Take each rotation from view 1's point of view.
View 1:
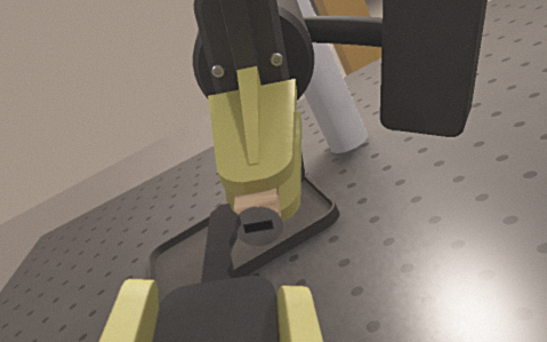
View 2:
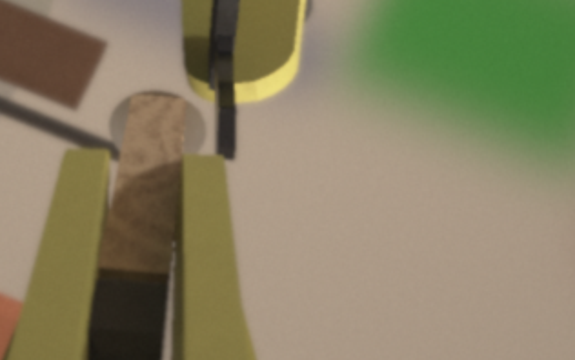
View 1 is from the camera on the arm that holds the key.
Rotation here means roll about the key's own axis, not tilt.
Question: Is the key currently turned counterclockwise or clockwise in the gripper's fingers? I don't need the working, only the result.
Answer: counterclockwise
